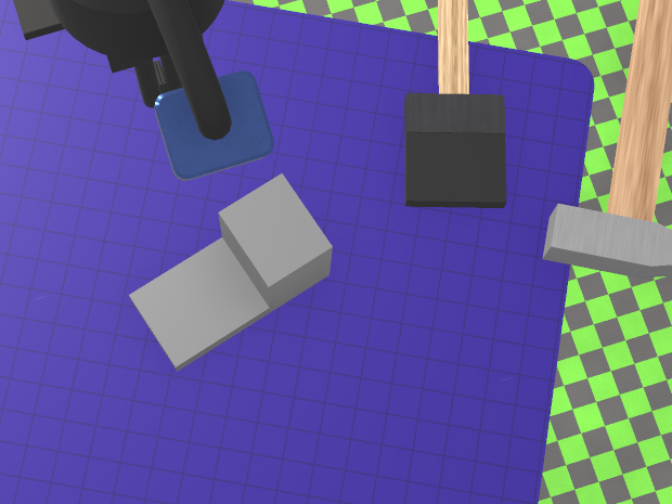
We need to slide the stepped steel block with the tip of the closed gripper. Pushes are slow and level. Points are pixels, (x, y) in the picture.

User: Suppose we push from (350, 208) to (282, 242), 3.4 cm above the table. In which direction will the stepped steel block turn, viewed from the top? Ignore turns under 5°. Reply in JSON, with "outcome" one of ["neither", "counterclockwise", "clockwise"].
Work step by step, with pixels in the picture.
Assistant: In the picture, it goes mostly left.
The center of mass is at (257, 259). Projected to the push's height, it's at (256, 255).
The push's line passes through the center of mass.
Pushing left, through the center of mass, slides it with almost no turn.
Answer: {"outcome": "neither"}
